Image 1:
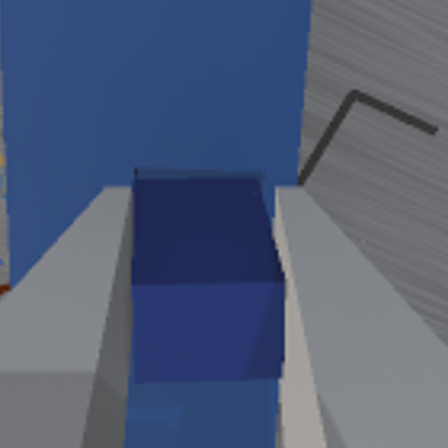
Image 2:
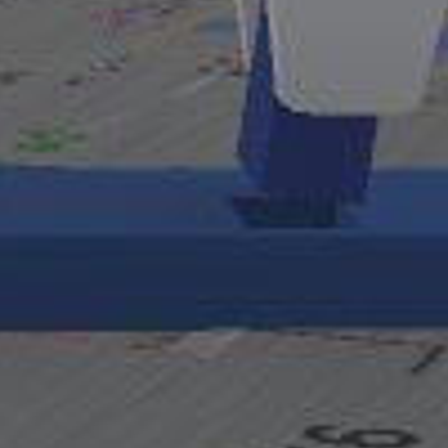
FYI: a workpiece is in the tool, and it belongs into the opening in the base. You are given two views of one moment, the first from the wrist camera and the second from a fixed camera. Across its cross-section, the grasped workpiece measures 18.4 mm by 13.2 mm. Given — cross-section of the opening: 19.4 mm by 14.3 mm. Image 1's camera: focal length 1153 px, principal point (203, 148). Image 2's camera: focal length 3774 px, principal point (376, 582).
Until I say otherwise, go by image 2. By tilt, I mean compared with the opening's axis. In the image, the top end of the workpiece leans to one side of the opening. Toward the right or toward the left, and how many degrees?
Toward the right, 8°
